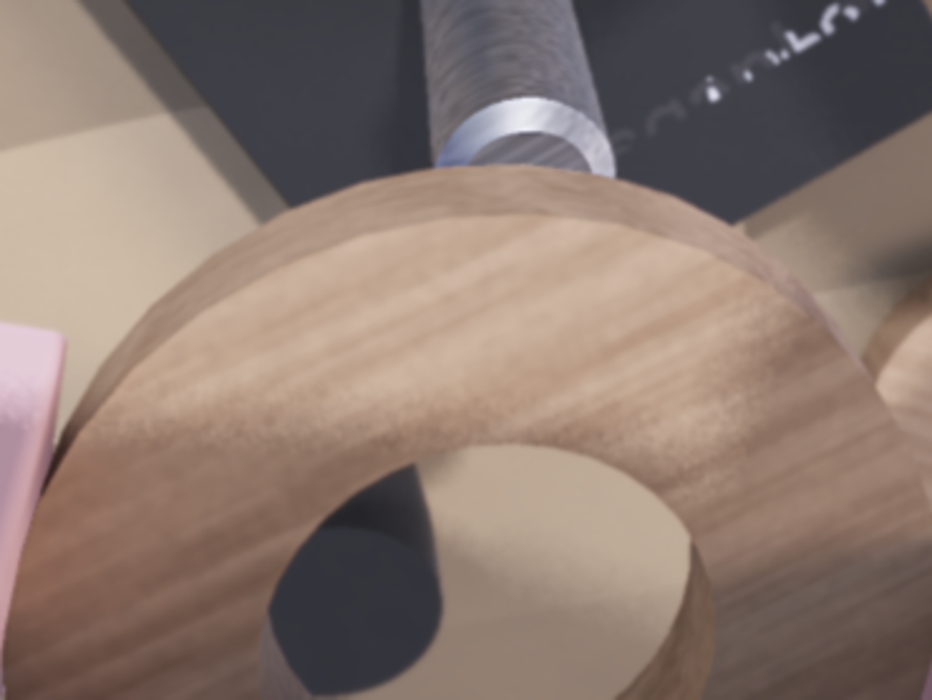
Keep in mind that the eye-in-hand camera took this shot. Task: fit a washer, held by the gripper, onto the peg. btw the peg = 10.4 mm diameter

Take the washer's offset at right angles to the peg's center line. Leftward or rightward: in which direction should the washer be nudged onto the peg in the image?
Rightward
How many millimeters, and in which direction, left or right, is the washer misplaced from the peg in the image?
4.7 mm, left
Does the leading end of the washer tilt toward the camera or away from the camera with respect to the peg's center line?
Away
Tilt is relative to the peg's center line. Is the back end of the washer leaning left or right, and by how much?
Right, 2°
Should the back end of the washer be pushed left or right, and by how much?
Left, 2°
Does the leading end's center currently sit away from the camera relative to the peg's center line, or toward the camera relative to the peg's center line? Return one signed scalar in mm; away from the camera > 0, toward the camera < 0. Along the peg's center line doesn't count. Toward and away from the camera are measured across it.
+6.2
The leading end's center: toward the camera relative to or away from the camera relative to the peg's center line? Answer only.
Away
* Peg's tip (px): [526, 190]
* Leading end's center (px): [481, 569]
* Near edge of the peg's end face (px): [520, 131]
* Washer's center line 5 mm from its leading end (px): [490, 638]
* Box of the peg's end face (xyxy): [459, 130, 593, 248]
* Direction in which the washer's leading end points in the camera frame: [-0.16, -0.23, 0.96]
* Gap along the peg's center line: 22.4 mm
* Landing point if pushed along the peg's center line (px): [457, 293]
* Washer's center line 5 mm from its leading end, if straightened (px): [488, 652]
